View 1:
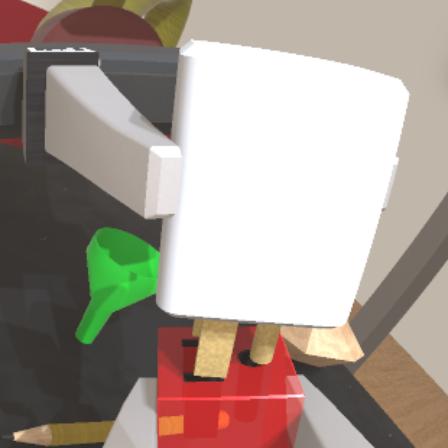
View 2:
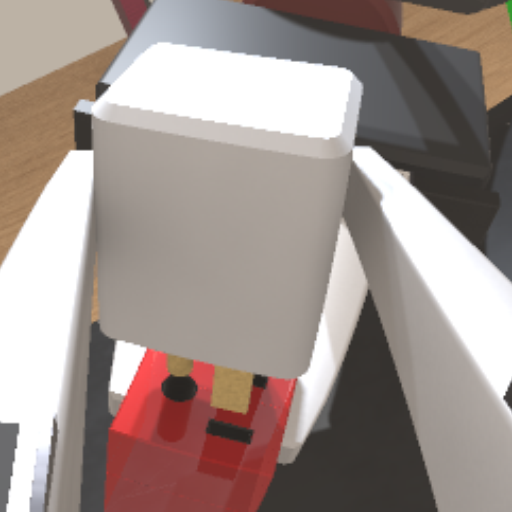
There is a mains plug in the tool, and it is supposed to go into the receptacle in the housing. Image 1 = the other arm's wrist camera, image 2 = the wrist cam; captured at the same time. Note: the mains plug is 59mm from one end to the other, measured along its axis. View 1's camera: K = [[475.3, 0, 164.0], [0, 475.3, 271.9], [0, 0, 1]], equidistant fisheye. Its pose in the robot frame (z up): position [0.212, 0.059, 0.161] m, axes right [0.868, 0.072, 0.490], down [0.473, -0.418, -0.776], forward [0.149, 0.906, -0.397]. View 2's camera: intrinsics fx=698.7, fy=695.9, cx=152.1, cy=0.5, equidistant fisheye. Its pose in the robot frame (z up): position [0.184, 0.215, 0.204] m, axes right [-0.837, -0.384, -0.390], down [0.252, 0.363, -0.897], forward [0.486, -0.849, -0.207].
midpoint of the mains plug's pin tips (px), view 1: (232, 356)
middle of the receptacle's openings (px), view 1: (225, 358)
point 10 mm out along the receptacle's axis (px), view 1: (228, 318)
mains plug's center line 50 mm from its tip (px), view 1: (280, 110)
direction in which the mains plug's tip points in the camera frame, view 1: [-0.09, 0.87, 0.49]
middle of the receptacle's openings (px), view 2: (210, 396)
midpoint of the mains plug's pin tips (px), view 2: (210, 376)
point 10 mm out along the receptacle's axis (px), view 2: (218, 365)
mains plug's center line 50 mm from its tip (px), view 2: (231, 143)
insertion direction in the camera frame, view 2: [-0.07, 0.90, 0.42]
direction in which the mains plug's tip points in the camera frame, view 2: [-0.01, 0.95, 0.32]
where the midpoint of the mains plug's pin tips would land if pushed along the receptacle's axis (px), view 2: (209, 383)
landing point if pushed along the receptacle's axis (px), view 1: (231, 366)
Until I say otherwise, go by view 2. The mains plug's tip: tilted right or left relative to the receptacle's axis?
right
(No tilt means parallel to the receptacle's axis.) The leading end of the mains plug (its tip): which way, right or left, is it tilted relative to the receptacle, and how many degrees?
Right, 5°
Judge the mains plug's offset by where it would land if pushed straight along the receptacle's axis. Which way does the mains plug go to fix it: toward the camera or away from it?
Toward the camera, 2.9 mm.
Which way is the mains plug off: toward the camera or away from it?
Away from the camera, 2.9 mm.
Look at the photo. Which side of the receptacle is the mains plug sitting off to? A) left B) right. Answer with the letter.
A
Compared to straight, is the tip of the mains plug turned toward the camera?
Yes
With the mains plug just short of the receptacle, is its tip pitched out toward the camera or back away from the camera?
Out toward the camera
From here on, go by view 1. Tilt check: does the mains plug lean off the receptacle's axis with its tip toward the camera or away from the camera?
away
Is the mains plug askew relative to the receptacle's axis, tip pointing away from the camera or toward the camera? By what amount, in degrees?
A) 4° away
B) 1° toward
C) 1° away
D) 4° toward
A
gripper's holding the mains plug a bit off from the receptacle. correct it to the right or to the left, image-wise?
to the left
